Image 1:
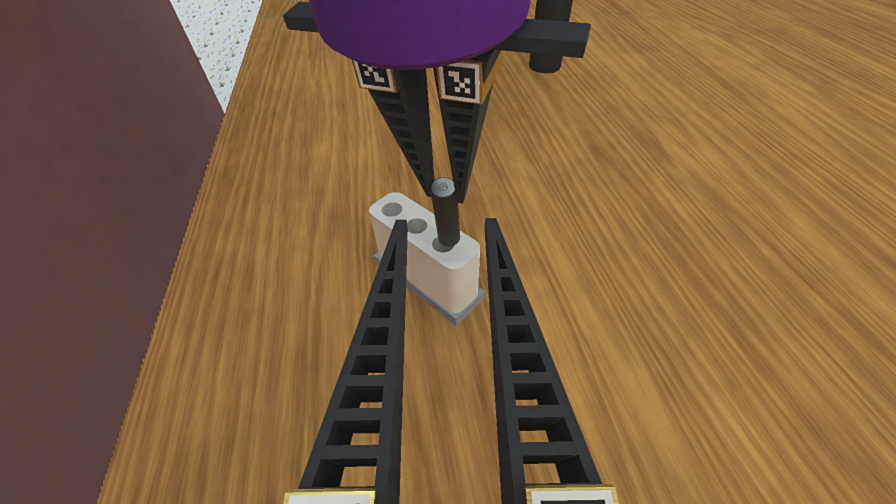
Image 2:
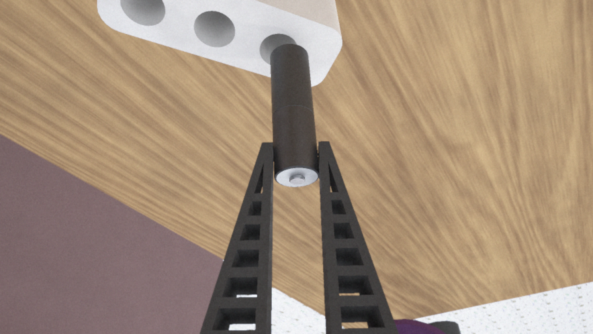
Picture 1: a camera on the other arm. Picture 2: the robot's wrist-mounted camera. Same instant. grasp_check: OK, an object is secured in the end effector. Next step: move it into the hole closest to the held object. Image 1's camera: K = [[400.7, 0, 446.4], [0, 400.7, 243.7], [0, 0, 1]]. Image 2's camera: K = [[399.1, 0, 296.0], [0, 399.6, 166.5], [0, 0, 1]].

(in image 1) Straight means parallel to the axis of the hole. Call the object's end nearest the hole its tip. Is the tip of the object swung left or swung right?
It's swung right.

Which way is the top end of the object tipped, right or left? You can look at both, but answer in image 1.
It's tipped left.

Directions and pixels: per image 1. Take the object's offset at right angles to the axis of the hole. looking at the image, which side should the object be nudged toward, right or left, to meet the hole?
left

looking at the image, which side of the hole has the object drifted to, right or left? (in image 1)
right

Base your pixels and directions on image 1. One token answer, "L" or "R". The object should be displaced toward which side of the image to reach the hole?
L

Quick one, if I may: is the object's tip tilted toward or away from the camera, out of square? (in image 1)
Away

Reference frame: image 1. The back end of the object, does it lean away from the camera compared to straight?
No

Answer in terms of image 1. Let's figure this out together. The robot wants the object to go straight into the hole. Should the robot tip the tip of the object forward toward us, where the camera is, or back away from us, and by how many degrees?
Forward toward us, 10 degrees.
